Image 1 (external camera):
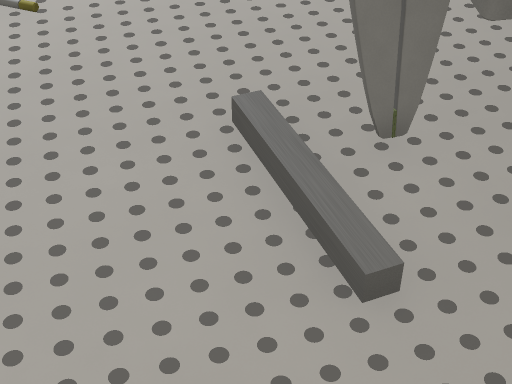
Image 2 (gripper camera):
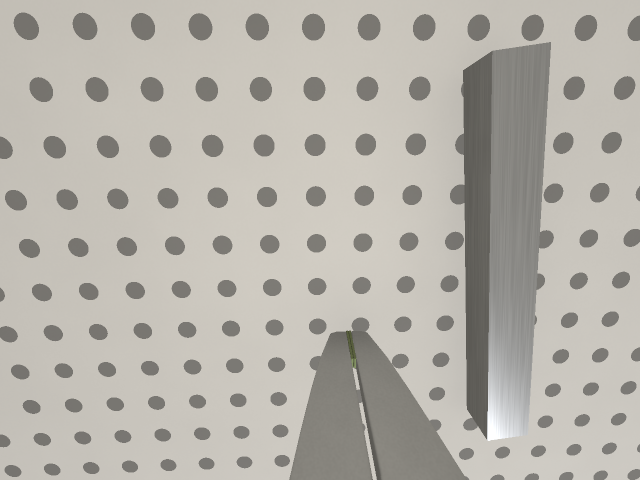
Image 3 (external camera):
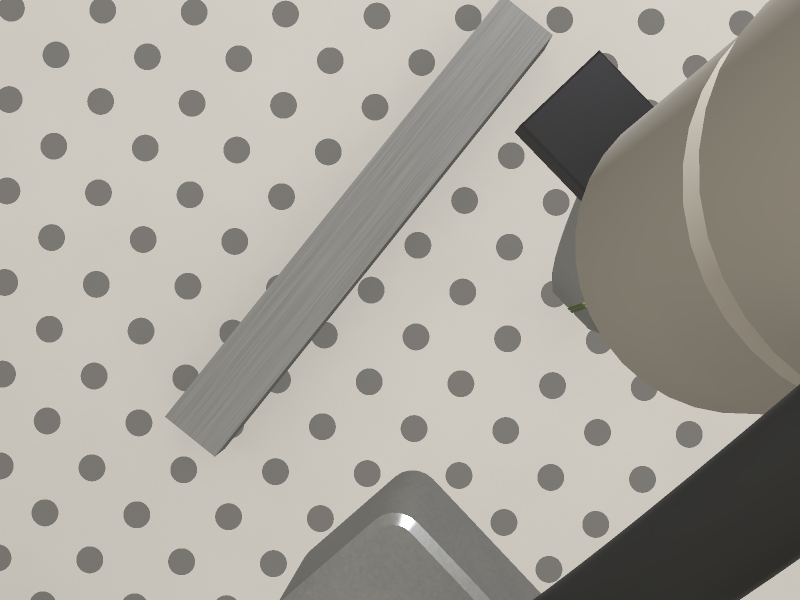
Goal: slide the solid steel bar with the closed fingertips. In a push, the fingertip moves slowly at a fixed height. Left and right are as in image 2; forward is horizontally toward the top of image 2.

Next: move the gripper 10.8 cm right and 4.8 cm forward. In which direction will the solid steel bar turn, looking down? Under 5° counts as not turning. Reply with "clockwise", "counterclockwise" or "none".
counterclockwise
